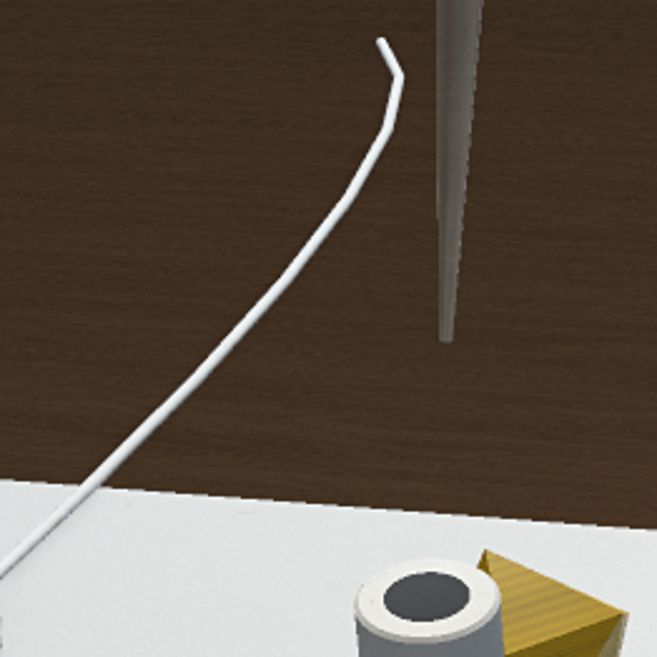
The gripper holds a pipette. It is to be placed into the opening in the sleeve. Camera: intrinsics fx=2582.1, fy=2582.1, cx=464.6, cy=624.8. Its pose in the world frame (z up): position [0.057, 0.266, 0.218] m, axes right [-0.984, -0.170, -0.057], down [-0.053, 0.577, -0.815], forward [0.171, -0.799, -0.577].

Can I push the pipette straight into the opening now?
Not yet. Swing the pipette's upper end 6° left and 4° toward the camera, pivoting on its bottom. Move the pipette 3.0 mm left and 3.0 mm toward the camera. Then slide it straight in.
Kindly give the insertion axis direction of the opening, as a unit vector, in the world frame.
[0.00, 0.00, -1.00]
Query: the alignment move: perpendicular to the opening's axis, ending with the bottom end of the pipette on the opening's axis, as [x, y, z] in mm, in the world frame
[2.3, 3.6, 0.0]
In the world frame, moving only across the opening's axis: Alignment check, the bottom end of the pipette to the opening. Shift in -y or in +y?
+y
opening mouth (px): [426, 596]
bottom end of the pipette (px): [445, 339]
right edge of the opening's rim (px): [470, 593]
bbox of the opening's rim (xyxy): [383, 572, 470, 622]
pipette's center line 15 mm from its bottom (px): [453, 159]
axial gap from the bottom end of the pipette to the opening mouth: 22.4 mm
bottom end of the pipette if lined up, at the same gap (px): [408, 361]
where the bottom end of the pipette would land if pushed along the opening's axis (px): [461, 573]
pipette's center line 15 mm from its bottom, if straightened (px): [433, 165]
